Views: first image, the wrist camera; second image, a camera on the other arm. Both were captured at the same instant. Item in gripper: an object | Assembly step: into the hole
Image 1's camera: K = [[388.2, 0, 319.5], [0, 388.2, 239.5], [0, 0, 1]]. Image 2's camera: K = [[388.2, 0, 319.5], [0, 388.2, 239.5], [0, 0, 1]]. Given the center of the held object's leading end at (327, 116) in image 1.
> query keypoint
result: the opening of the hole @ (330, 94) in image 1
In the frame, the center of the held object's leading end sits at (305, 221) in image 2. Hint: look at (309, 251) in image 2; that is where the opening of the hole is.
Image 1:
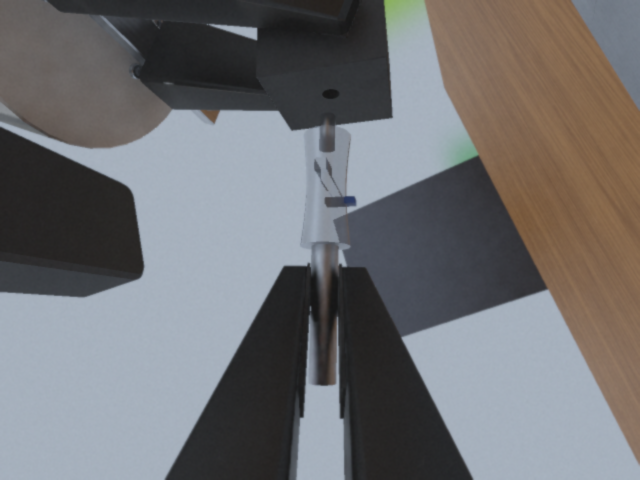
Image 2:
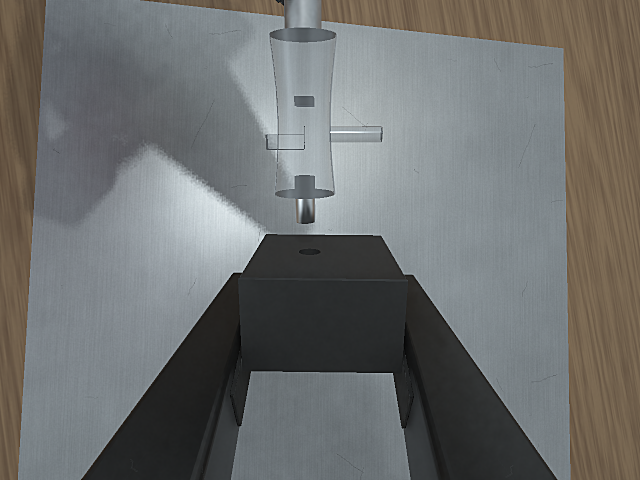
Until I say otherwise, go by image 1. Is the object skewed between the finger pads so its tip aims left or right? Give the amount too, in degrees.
0°

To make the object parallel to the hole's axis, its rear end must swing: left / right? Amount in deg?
2° right

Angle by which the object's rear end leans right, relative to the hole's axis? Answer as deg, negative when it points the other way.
-2

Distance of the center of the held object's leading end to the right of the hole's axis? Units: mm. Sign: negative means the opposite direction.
-1

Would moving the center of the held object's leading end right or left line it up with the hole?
Right

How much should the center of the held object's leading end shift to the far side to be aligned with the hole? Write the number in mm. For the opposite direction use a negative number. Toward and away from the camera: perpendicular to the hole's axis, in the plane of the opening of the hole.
1
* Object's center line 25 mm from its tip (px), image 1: (325, 221)
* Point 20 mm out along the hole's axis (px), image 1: (332, 175)
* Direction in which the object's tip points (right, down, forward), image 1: [0.02, -0.98, 0.19]
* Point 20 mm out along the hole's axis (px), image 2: (309, 141)
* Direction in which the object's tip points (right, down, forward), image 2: [0.00, 0.96, 0.29]
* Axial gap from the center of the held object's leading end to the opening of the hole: 6 mm
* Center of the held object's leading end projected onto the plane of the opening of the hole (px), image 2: (305, 252)
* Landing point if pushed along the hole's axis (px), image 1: (327, 92)
